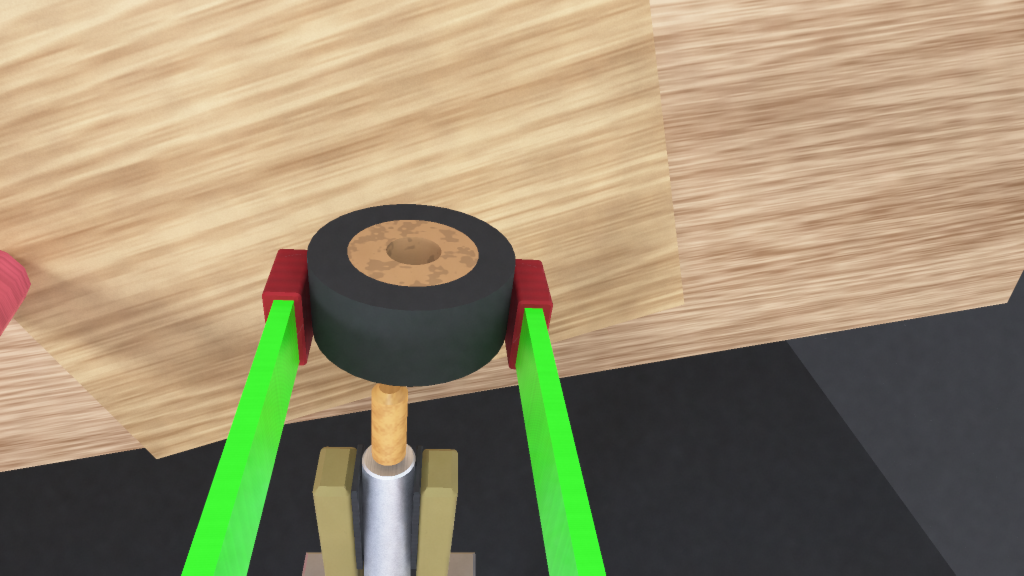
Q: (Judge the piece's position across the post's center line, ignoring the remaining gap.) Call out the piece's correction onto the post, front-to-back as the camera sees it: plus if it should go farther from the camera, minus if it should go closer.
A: +7.2 mm
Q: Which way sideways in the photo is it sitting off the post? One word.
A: right
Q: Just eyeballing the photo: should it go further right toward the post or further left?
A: It should go further left.
